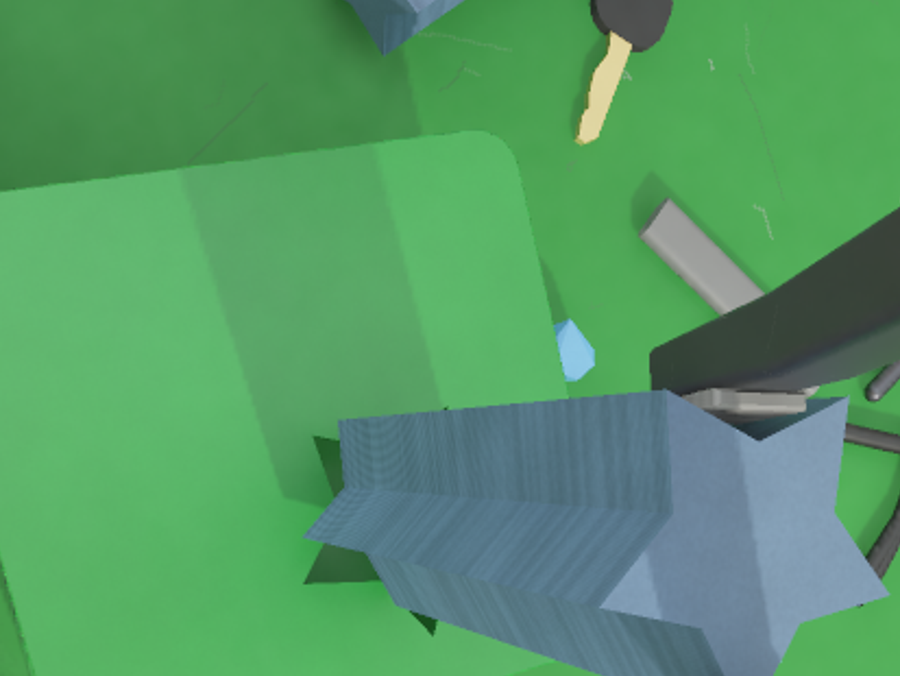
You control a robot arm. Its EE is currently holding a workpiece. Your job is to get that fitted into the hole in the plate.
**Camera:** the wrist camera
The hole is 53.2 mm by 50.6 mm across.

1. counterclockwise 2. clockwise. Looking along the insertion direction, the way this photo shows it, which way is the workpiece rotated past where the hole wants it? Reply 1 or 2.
2
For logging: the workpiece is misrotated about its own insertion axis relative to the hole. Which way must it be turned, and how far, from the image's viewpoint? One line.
counterclockwise 13 degrees
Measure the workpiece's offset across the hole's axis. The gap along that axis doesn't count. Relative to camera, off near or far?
Near
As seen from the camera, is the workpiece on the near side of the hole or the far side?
near
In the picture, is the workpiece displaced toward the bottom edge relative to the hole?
No
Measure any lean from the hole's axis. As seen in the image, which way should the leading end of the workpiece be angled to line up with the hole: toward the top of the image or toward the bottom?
bottom
